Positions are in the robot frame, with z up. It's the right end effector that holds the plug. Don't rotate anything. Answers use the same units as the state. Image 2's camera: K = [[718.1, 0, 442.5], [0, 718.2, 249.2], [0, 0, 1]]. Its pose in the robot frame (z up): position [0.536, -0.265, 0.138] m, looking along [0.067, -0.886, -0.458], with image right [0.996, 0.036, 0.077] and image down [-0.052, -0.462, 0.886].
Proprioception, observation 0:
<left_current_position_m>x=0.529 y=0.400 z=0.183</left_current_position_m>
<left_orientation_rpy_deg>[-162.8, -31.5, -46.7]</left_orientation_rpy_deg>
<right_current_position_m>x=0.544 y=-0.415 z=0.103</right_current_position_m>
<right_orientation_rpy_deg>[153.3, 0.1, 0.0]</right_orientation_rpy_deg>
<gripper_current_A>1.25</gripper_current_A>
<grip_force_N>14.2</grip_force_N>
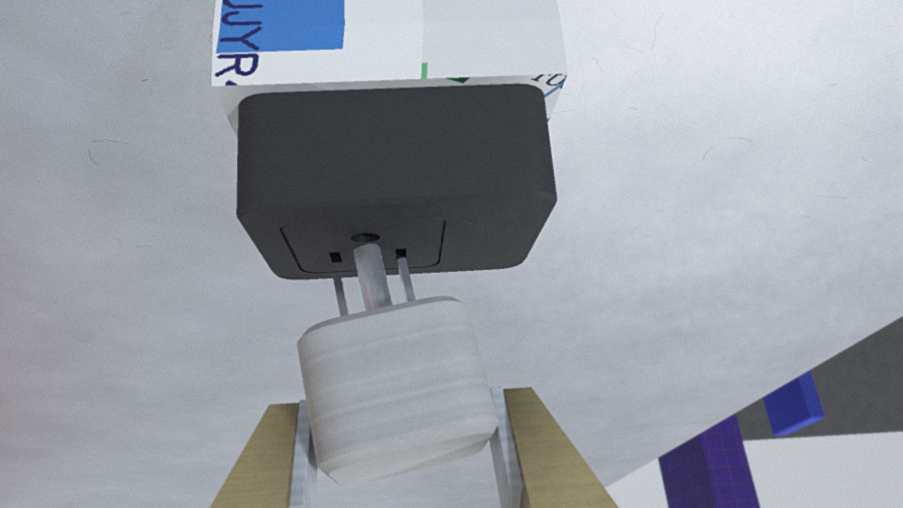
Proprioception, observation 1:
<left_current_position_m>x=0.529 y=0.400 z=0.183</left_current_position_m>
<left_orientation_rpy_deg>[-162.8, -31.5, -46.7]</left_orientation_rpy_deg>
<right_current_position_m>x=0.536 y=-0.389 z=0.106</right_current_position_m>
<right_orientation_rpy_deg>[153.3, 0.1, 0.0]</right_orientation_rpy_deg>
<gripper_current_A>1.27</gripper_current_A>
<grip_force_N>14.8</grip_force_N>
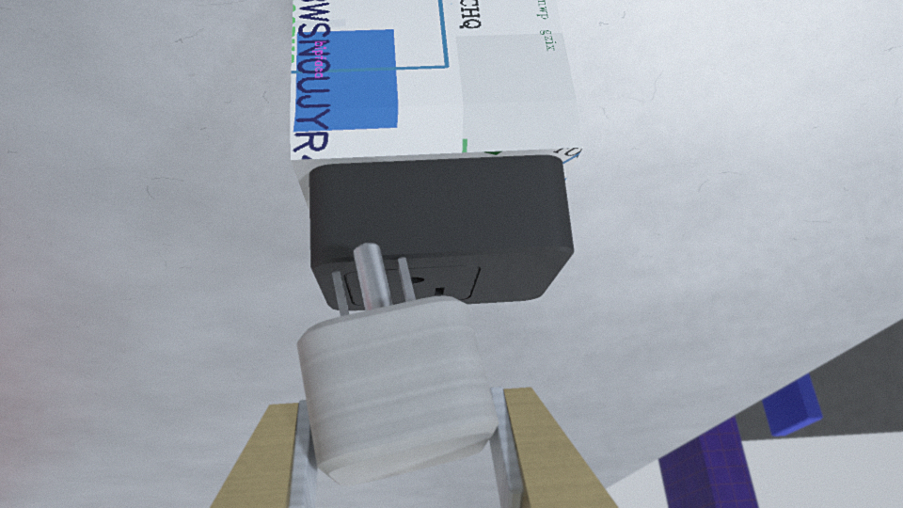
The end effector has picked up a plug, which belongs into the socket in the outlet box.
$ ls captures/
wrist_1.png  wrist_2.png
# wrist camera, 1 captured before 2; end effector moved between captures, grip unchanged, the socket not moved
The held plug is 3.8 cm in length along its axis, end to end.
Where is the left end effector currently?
x=0.529 y=0.400 z=0.183
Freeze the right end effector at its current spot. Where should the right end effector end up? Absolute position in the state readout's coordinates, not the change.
x=0.536 y=-0.389 z=0.106
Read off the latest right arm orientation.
[153.3, 0.1, 0.0]
